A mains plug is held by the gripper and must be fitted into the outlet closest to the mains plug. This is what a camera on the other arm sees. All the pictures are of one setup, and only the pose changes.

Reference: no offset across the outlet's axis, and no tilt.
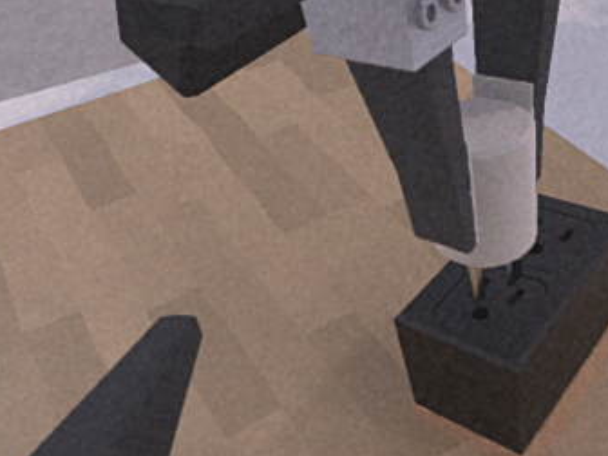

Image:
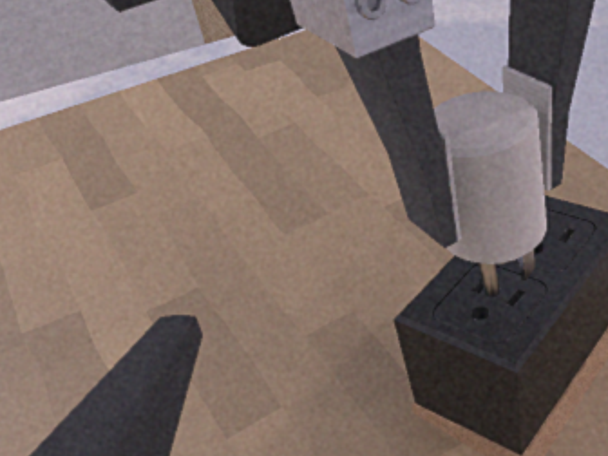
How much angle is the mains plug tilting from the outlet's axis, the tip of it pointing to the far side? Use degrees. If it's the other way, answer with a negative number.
1.2
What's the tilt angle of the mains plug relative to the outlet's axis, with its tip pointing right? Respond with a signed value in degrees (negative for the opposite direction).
4.1
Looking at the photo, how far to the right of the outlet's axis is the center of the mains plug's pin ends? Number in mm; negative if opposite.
4.1
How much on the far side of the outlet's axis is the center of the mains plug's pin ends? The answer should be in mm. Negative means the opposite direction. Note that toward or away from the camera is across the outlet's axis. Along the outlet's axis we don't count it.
-0.9

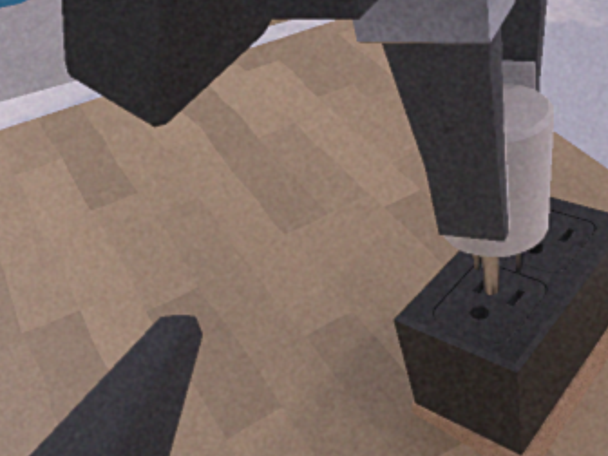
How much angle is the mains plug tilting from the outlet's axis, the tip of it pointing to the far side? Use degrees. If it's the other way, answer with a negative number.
0.1
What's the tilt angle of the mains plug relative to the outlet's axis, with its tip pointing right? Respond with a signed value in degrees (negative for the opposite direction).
-2.1
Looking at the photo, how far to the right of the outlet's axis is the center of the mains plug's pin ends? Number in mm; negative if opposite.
2.3
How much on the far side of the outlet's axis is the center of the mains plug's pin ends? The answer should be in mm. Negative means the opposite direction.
-1.4

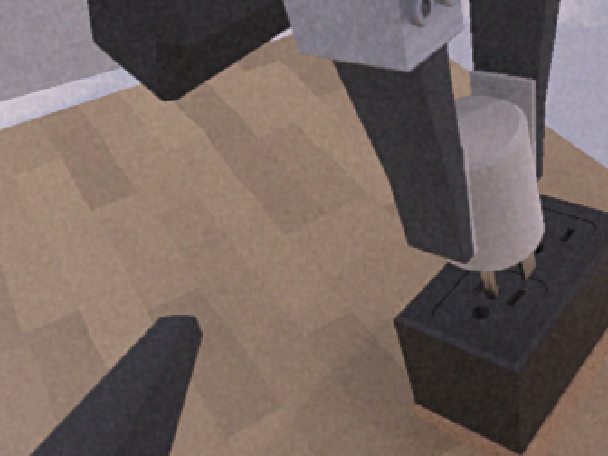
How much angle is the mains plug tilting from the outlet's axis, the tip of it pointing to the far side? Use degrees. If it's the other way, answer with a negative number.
5.9
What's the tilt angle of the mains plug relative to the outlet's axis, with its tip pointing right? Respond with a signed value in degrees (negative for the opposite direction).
7.4
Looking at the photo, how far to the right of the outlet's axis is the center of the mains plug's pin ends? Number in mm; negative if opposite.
4.2
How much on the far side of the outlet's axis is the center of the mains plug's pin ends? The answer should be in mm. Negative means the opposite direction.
-2.9

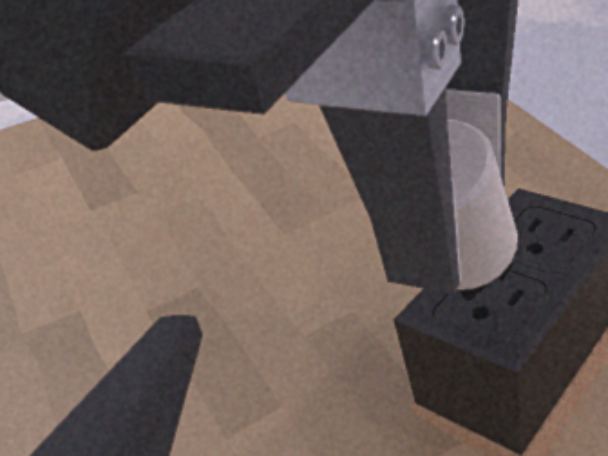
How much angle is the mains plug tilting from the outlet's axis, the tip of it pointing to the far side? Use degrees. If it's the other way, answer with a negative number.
17.5
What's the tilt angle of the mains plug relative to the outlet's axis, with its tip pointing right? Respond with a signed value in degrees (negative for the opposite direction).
9.3
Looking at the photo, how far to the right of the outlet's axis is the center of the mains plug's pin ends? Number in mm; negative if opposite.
-2.5
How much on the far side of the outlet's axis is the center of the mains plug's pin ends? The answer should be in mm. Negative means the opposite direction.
-1.2
